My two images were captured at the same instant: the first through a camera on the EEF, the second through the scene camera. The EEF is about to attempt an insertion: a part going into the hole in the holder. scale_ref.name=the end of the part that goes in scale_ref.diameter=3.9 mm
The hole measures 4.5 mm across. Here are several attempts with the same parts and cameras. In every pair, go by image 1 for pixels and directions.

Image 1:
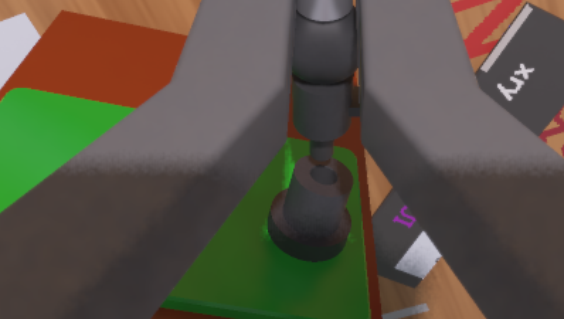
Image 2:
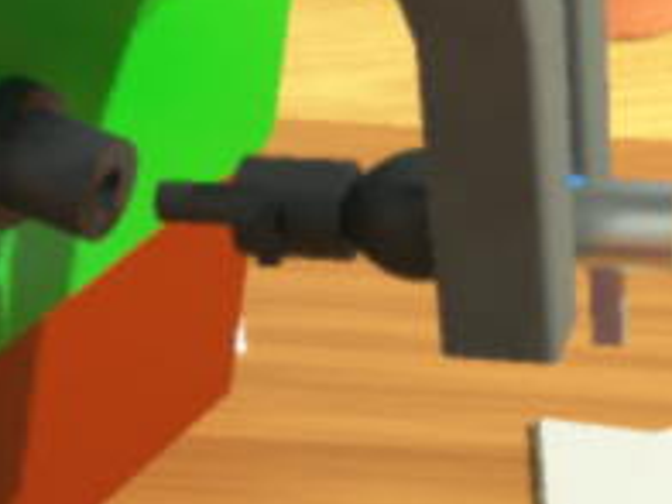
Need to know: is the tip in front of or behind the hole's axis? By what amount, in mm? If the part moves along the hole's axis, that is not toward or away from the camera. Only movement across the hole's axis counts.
0 mm
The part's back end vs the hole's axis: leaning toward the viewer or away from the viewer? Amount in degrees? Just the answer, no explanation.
toward, 15 degrees
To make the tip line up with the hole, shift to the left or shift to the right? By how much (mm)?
right, 1 mm
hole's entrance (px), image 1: (323, 174)
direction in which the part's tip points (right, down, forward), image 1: [-0.01, 0.78, 0.63]

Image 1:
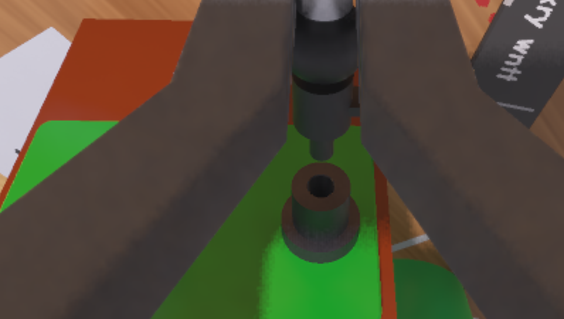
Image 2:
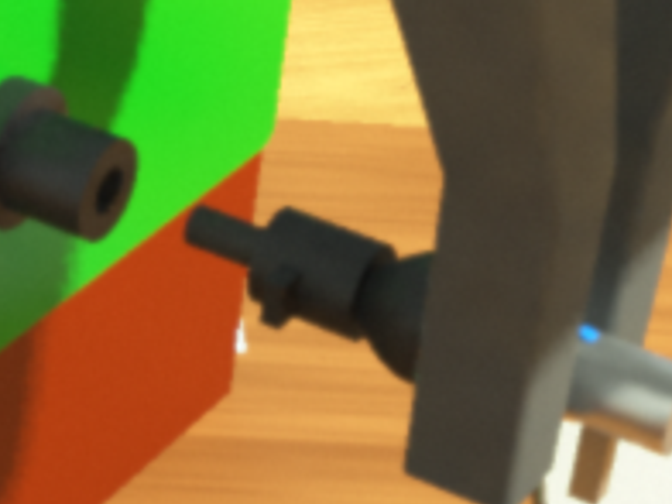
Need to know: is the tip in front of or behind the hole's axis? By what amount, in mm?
0 mm
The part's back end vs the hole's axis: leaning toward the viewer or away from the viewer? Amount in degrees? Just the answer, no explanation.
0 degrees
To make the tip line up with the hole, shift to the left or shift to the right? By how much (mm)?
0 mm
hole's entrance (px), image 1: (321, 185)
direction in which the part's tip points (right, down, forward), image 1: [-0.01, 0.78, 0.63]

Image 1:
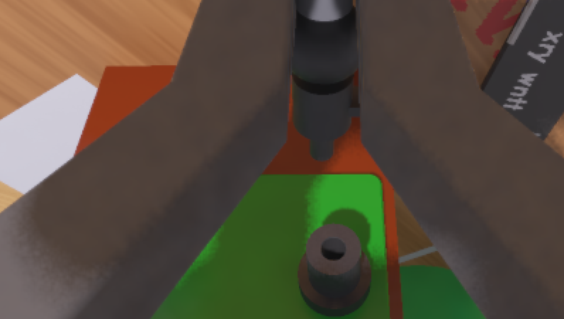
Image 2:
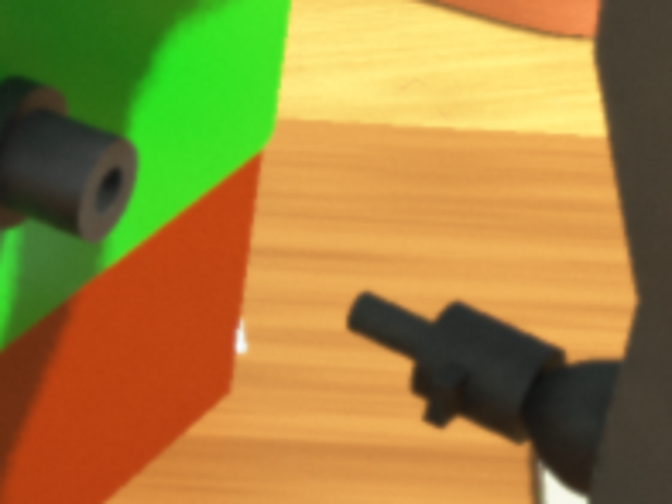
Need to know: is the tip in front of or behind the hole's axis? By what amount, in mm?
behind, 3 mm
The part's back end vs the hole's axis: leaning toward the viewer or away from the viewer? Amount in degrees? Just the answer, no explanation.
away, 3 degrees
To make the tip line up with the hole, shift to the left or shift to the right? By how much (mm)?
right, 1 mm
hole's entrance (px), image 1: (333, 248)
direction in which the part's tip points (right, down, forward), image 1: [-0.01, 0.78, 0.63]
